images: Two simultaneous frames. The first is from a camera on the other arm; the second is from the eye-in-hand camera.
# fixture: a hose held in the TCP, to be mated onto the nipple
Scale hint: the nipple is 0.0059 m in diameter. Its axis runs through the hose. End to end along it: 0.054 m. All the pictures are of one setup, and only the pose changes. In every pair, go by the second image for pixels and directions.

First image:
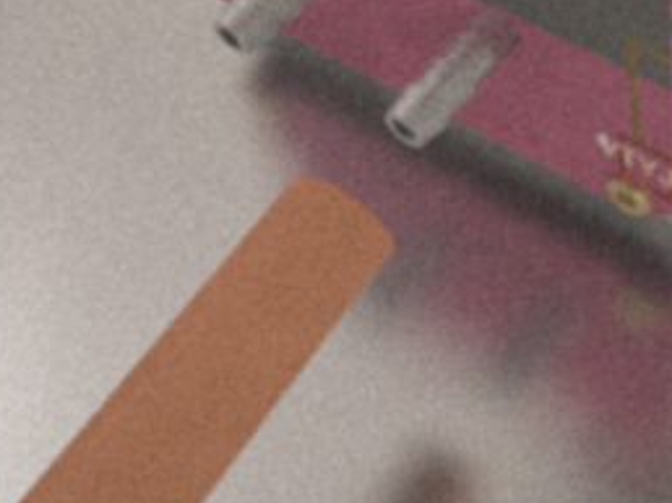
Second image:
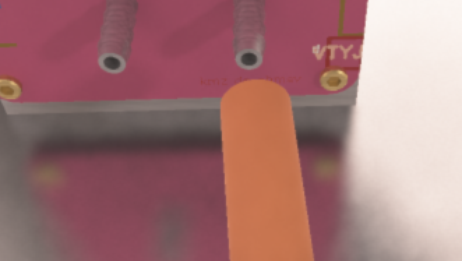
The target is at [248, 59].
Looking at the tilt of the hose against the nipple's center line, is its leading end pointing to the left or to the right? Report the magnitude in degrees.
left, 4°
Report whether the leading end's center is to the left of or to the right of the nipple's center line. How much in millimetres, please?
right, 1.1 mm
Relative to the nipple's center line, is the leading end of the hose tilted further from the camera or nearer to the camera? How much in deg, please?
0°
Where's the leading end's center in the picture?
[255, 104]
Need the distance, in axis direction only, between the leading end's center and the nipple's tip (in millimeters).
10.3 mm

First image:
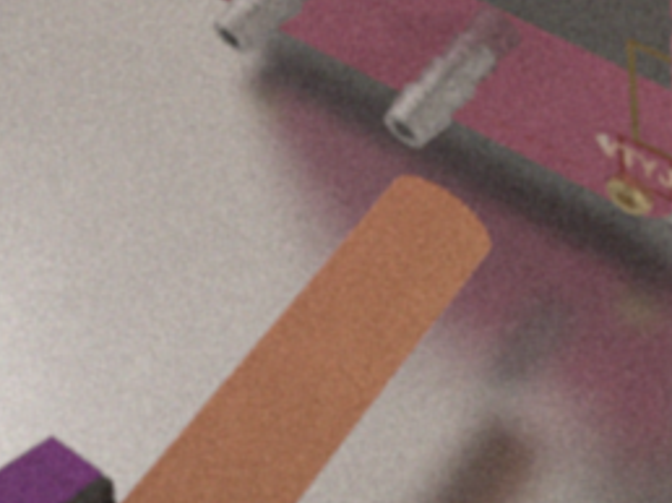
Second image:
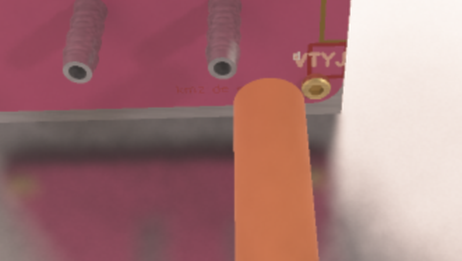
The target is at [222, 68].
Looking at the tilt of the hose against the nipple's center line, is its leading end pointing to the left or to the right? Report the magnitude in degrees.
left, 1°
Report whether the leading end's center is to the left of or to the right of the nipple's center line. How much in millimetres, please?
right, 7.6 mm
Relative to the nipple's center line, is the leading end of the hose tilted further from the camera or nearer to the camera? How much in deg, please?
0°
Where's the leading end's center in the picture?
[269, 103]
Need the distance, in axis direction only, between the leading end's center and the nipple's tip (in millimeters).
4.0 mm

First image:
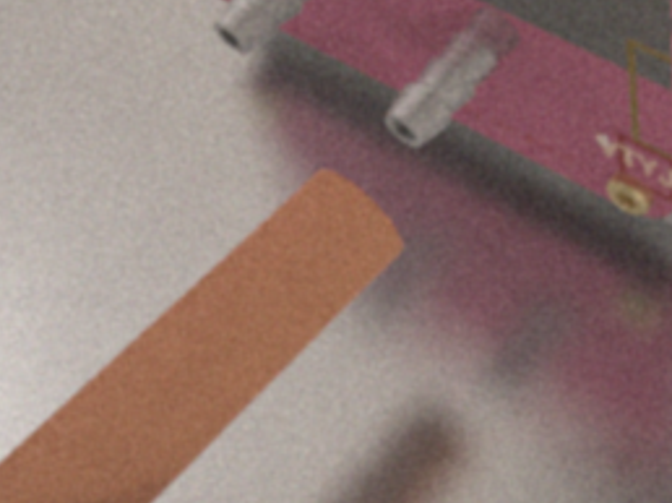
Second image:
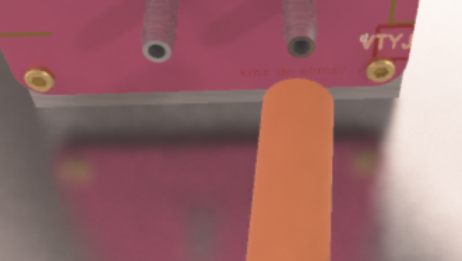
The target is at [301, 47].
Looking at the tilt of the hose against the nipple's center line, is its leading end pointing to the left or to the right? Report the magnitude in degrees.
right, 5°
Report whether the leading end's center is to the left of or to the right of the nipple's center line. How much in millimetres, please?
left, 1.0 mm
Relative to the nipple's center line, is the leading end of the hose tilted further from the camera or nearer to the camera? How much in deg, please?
0°
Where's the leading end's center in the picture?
[298, 103]
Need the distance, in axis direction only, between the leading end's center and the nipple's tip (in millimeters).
7.3 mm

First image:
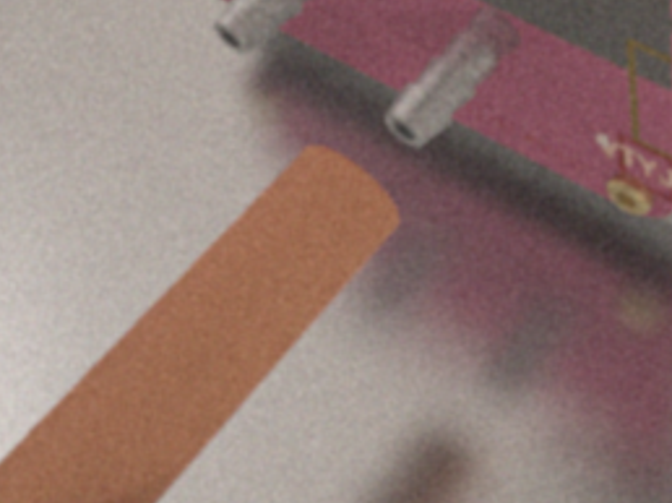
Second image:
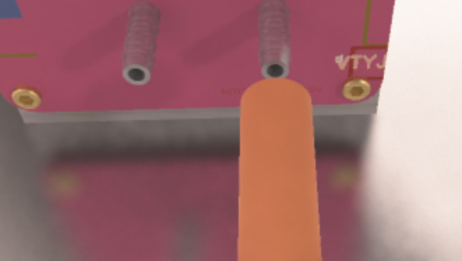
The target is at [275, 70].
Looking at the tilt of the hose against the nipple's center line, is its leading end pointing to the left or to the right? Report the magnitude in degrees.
0°
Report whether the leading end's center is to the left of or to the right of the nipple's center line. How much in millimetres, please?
0.0 mm
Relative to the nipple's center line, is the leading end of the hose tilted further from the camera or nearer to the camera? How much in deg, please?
0°
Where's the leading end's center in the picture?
[275, 102]
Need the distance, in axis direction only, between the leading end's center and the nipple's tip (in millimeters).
7.5 mm
